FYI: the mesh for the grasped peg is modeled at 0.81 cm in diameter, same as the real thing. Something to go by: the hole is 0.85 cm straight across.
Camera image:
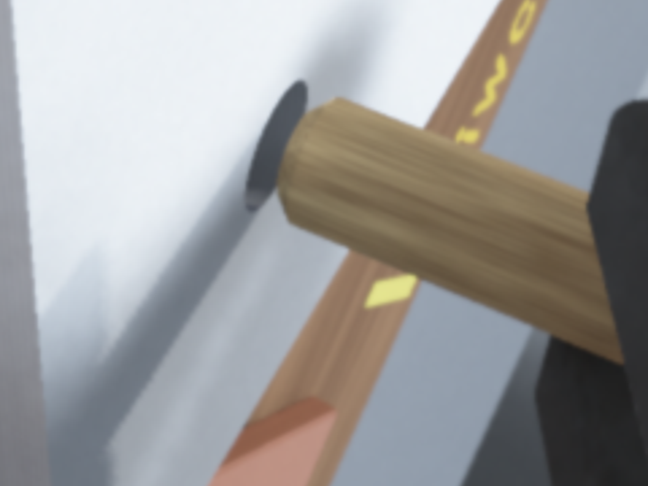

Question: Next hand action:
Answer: It's lined up and straight, so guide it straight in.
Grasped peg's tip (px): (297, 153)
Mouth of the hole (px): (276, 146)
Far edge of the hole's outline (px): (293, 152)
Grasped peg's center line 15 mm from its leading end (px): (538, 250)
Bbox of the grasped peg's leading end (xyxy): [276, 108, 318, 197]
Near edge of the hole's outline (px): (258, 138)
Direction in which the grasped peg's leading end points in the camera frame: [-0.87, -0.33, 0.36]
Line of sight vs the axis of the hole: 75°
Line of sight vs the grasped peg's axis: 75°
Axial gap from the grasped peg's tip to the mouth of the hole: 1 mm
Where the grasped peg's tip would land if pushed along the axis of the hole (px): (277, 144)
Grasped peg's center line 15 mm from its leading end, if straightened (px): (538, 250)
